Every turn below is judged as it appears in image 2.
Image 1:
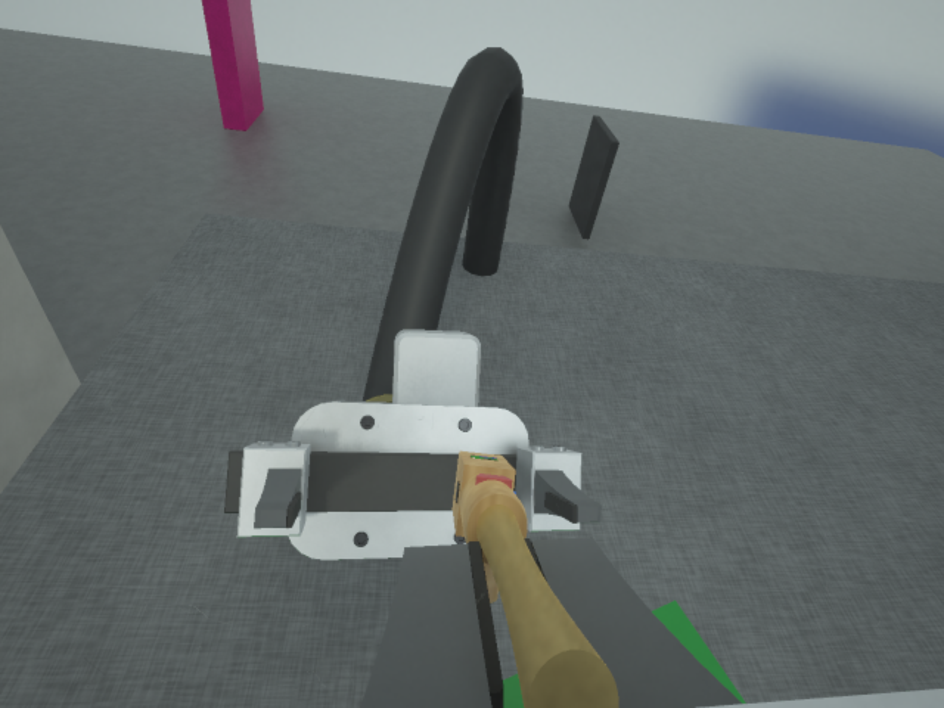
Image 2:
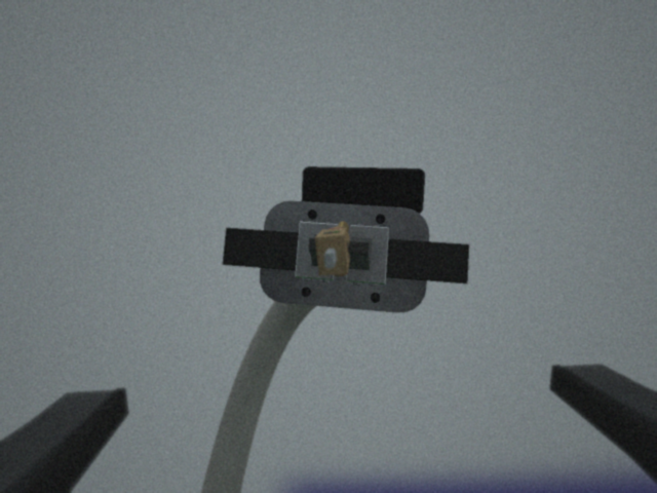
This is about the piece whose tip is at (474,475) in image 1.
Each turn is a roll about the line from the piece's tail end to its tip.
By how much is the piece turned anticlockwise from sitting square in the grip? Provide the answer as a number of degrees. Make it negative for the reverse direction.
9
